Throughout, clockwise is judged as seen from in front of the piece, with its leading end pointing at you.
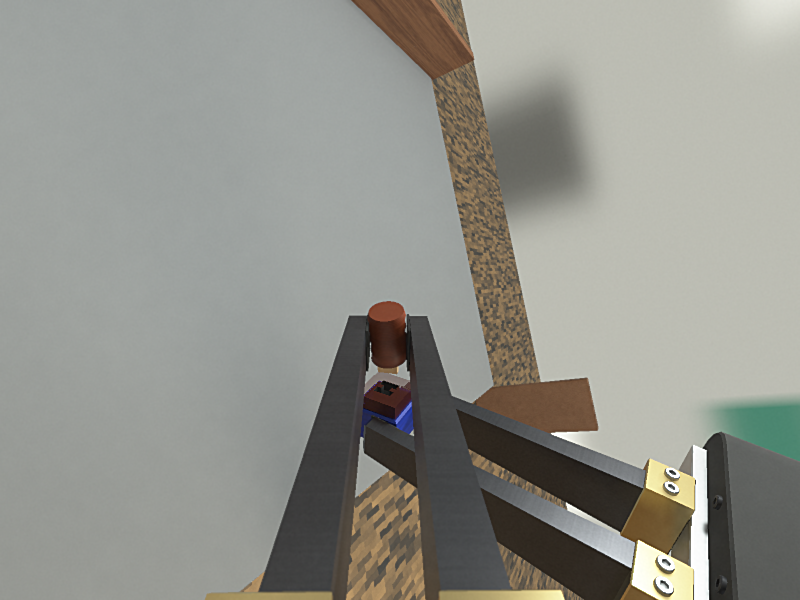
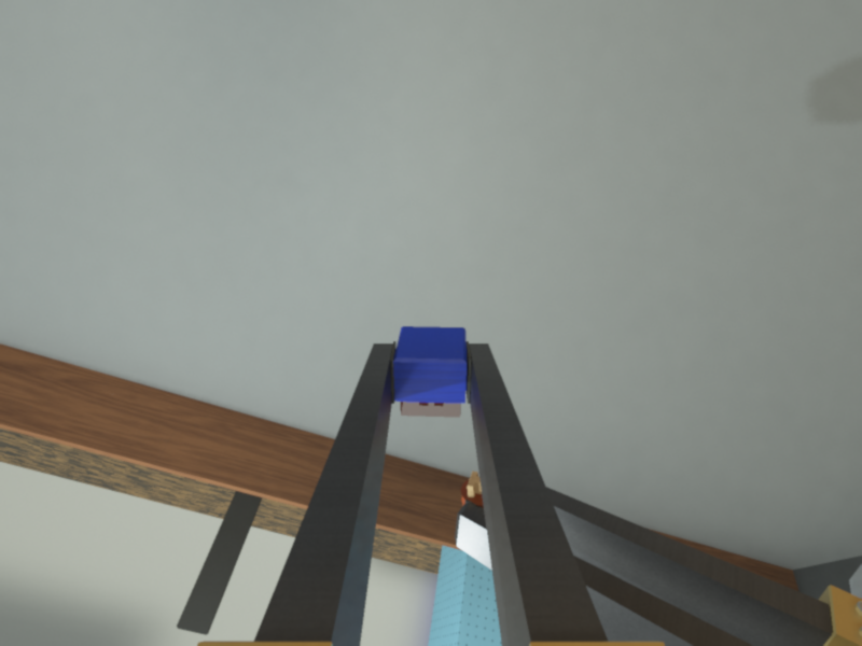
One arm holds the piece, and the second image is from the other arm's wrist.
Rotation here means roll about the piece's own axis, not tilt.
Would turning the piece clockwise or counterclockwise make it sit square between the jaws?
Clockwise
